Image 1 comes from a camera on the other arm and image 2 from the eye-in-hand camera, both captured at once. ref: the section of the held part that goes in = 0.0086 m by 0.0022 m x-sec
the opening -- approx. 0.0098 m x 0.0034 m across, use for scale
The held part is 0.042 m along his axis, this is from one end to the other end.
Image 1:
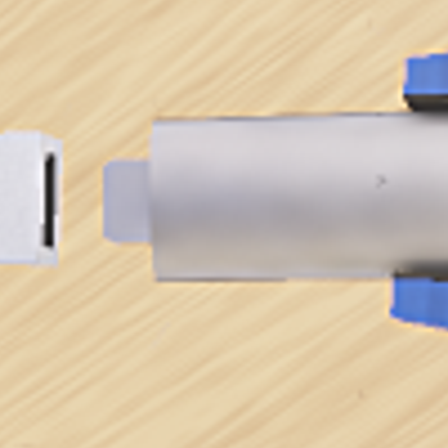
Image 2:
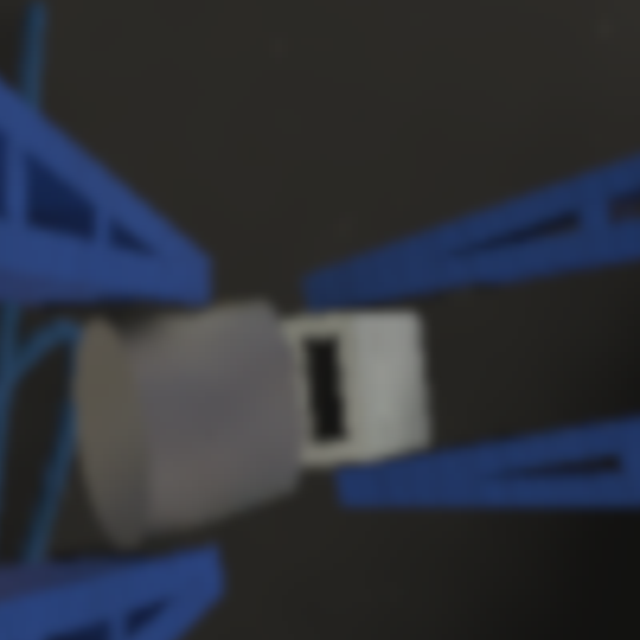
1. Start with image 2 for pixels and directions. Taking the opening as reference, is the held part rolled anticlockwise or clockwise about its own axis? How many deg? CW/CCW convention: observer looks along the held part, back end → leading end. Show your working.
Across its leading end, its midline runs from [283, 351] to [295, 435]
Matched to the opening, that would run from [284, 350] to [294, 435]
So it's rolled about 2° anticlockwise
Answer: anticlockwise, 2°
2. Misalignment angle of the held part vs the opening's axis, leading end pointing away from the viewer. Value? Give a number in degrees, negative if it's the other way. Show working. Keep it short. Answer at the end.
If it were straight, the held part would be seen about 16° from end-on
It's seen about 18° from end-on
Its back end leans 18 - 16 = 2° away from the viewer, so its leading end points toward the viewer
Answer: -2
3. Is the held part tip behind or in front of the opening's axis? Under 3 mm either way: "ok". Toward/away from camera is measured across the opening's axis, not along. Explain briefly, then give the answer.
Image 2: leading end at [289, 393], opening at [324, 389]
Image 1: leading end at [106, 202], opening at [49, 200]
Let g be the gap along the axis, d the offset away from image 2's camera, and s the offset downward in image 2
s ≈ 0.0 mm
In image 2 it looks 3.1 mm out along the axis: 0.27 g + 0.96 d = 3.1
In image 1 it looks 5.8 mm out along the axis: 0.95 g + 0.33 d + 0.02 s = 5.8
Solving: g = 5.5 mm, d = 1.7 mm
Answer: ok
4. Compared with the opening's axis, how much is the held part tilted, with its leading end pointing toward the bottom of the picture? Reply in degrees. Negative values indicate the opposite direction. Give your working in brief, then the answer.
Leading end at [289, 393]
30 mm back along its center line: [172, 421]
If it were straight, that would be at [179, 406]
The difference has a component of 14.4 px toward the bottom of the picture
At about 13.02 px/mm, that's 14.4 / 13.02 = 1.1 mm
Its back end leans asin(1.1 / 30) = 2° that way, so its leading end points toward the top of the picture
Answer: -2
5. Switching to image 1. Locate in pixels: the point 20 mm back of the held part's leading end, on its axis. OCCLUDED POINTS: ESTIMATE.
[296, 197]
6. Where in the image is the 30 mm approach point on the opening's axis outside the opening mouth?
[335, 203]
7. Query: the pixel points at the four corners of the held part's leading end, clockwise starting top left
[103, 165], [108, 166], [109, 238], [104, 238]
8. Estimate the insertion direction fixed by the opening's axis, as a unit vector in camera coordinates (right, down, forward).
[-0.94, -0.02, 0.35]
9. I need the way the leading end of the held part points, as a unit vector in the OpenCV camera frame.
[-0.95, 0.02, 0.32]
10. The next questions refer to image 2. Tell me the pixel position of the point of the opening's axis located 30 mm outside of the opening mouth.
[222, 401]
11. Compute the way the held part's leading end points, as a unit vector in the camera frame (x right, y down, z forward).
[0.28, -0.11, 0.95]
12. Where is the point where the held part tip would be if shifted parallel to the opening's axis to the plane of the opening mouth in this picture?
[307, 391]
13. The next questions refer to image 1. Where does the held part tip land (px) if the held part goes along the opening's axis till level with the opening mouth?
[55, 201]
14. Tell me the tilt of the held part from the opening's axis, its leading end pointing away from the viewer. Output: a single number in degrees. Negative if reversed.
-2
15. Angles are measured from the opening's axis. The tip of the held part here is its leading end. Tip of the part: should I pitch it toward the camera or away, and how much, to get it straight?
Away, 2°
